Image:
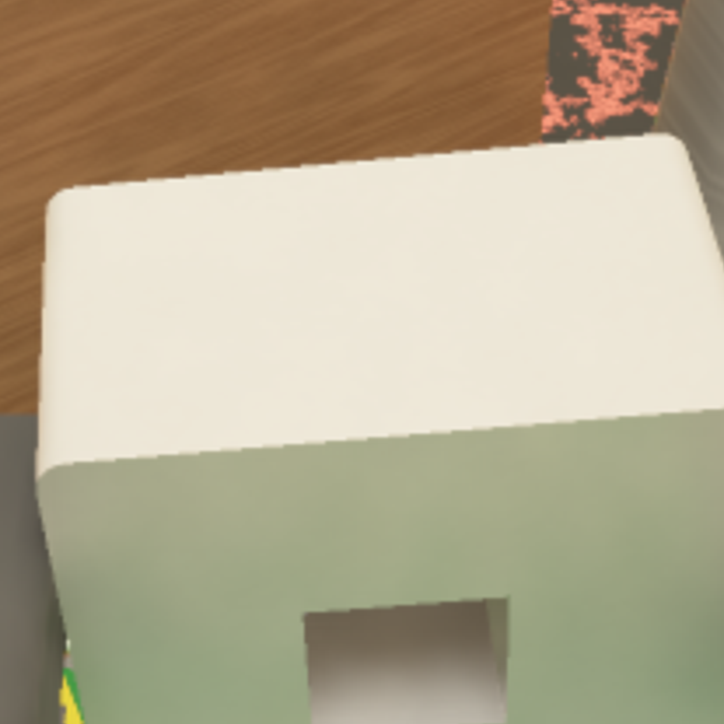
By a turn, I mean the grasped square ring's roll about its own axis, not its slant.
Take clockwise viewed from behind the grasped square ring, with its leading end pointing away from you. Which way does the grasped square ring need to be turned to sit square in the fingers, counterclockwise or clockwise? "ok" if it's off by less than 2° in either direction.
clockwise
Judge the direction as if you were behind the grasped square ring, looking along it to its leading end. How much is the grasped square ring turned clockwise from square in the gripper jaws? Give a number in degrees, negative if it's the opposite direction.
-6
